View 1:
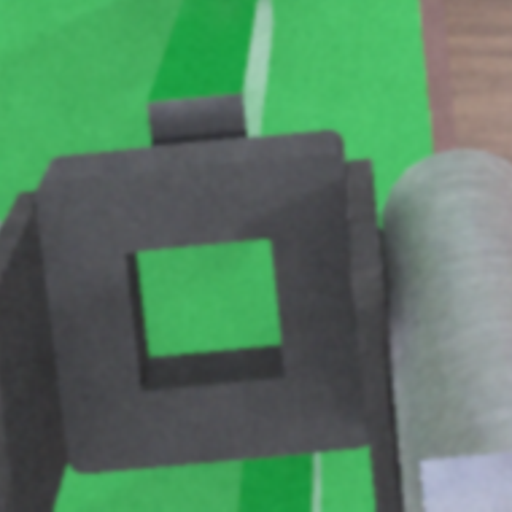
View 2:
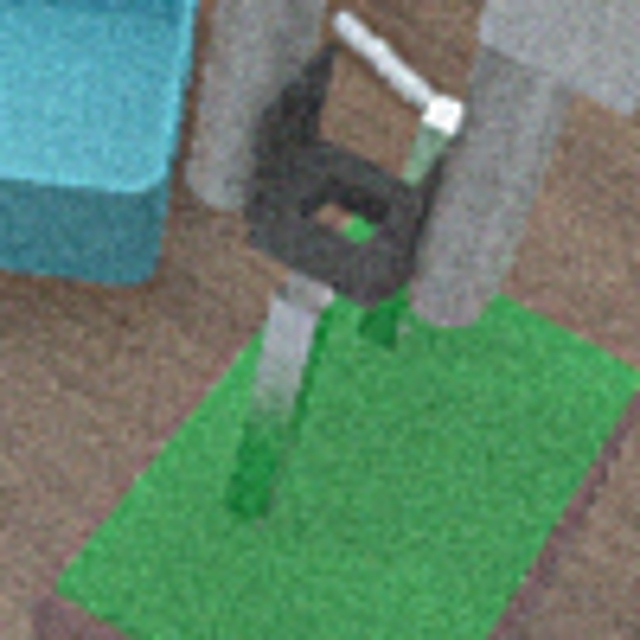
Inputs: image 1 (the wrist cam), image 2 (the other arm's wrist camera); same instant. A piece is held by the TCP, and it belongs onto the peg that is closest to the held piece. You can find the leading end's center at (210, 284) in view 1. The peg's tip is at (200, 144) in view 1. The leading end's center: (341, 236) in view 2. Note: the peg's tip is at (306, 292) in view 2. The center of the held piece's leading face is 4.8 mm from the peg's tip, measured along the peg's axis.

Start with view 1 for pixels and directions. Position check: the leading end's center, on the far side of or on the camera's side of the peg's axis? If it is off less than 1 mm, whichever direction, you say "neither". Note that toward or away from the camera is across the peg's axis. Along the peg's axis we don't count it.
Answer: far side
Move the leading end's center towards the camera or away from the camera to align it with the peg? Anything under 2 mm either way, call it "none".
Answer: towards
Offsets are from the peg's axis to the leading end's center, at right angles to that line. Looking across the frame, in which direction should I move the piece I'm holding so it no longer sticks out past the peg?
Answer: To the left.
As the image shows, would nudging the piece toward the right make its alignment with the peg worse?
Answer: Yes
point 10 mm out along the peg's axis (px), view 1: (191, 182)
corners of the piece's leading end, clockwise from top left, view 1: (46, 155), (342, 126), (372, 410), (81, 437)
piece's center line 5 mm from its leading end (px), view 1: (206, 307)
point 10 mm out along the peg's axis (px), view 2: (317, 250)
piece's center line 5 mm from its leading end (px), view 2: (347, 215)
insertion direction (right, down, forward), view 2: [-0.09, 0.53, 0.85]
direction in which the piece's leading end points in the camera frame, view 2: [-0.09, 0.53, 0.85]
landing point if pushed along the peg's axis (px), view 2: (336, 256)
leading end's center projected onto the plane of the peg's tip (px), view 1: (213, 263)
